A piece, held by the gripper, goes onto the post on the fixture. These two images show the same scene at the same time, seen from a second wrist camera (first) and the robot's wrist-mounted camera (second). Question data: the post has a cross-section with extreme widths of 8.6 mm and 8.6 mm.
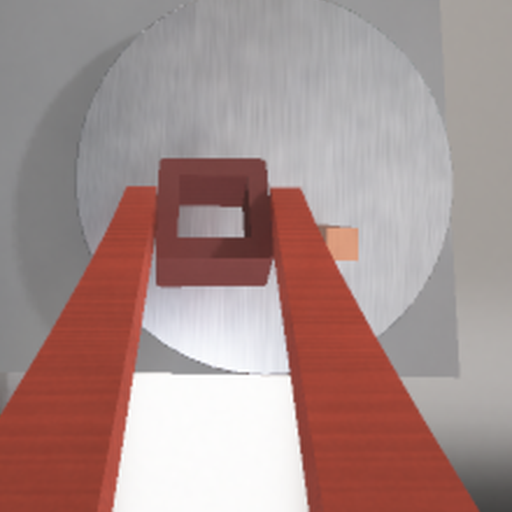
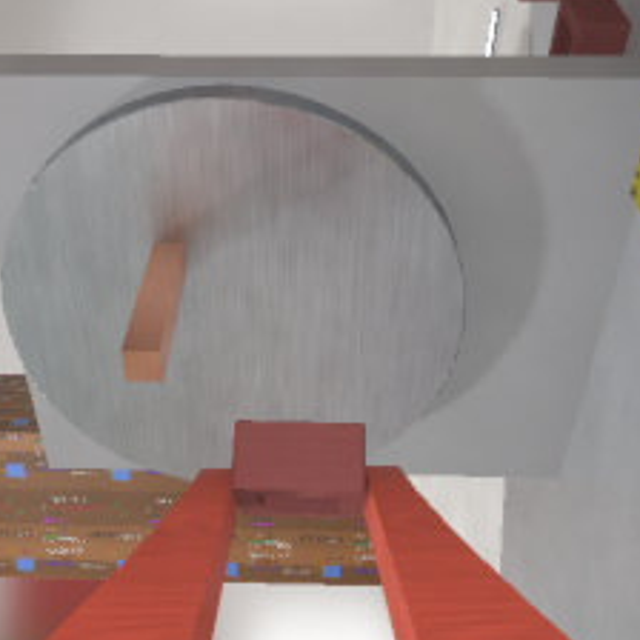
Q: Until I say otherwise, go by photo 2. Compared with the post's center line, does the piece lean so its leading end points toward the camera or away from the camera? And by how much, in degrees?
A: Toward, 31°

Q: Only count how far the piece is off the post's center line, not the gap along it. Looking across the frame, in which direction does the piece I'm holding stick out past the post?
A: To the right.

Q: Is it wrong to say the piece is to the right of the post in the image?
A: No
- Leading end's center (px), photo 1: [210, 235]
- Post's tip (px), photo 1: [342, 244]
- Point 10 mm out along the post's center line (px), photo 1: [350, 246]
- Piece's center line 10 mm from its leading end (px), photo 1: [213, 213]
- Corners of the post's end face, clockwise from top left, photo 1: [326, 227], [357, 228], [358, 261], [327, 260]
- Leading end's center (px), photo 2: [302, 440]
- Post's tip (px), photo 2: [142, 367]
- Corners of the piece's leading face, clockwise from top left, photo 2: [233, 419], [366, 422], [362, 457], [246, 454]
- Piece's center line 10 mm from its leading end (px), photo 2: [300, 487]
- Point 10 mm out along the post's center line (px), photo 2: [135, 395]
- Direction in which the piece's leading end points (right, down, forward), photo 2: [0.04, -0.95, 0.32]
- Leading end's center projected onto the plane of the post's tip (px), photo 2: [303, 376]
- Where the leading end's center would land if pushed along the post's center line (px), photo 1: [208, 233]

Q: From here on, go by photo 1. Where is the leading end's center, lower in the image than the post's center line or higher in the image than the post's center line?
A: Higher

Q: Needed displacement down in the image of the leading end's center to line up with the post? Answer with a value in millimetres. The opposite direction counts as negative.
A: 3.0
